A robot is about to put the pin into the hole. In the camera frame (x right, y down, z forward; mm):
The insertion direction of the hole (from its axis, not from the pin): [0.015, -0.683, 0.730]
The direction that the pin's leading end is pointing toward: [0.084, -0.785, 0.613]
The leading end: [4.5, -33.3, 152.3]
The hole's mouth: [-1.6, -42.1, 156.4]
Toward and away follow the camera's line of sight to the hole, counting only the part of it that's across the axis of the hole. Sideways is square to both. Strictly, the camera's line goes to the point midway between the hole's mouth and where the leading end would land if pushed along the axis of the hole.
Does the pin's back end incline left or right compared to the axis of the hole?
Left
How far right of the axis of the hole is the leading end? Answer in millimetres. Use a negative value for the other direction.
6.2
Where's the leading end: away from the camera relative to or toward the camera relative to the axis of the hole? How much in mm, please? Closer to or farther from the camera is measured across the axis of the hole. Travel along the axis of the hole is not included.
Away, 3.6 mm
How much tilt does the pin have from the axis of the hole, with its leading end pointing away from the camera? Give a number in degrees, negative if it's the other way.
-9
